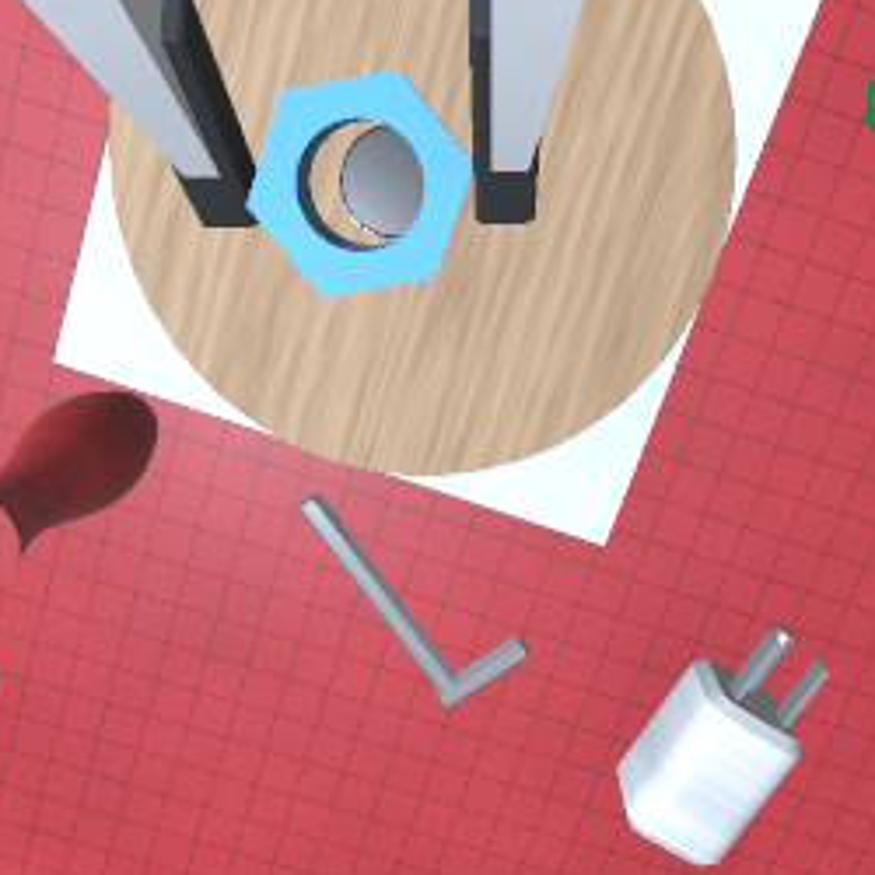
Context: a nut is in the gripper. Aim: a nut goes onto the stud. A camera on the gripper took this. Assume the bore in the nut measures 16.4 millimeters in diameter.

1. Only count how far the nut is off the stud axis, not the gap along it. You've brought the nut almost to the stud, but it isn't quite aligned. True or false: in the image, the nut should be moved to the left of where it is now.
False
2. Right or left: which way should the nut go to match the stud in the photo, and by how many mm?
Right, 3.4 mm
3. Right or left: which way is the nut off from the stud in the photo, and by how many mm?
Left, 3.4 mm
